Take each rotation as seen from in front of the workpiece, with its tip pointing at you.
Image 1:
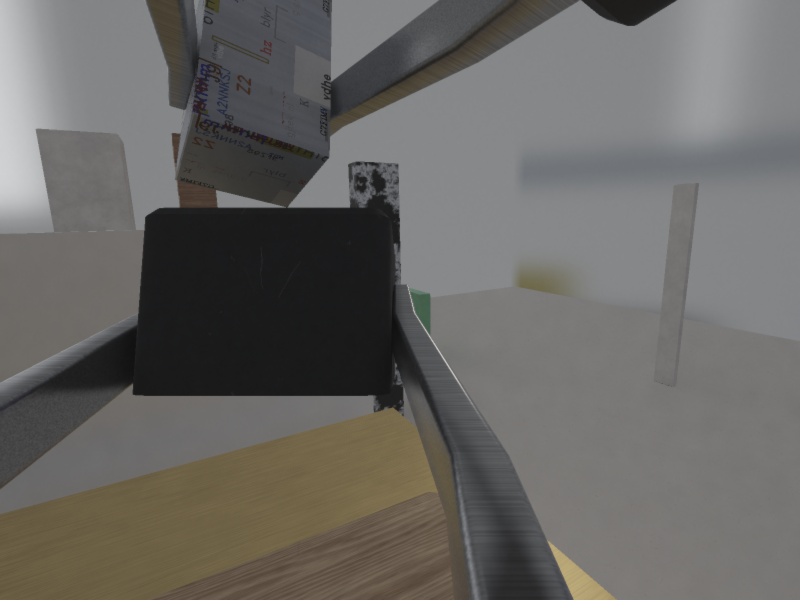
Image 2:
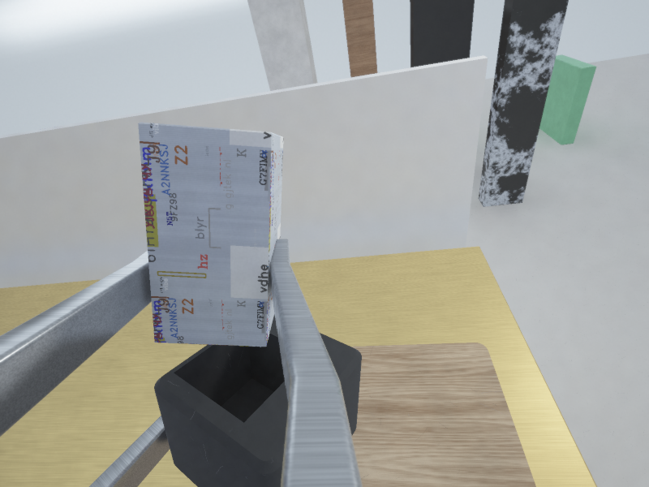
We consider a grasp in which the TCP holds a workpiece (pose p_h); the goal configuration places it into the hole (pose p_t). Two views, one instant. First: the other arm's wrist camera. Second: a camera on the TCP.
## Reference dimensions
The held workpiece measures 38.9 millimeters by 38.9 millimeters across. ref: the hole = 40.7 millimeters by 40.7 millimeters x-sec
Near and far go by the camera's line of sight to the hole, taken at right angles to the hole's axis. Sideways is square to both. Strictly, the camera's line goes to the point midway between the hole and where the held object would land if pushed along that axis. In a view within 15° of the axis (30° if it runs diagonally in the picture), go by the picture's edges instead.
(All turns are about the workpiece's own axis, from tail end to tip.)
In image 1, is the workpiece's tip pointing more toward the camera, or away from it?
toward
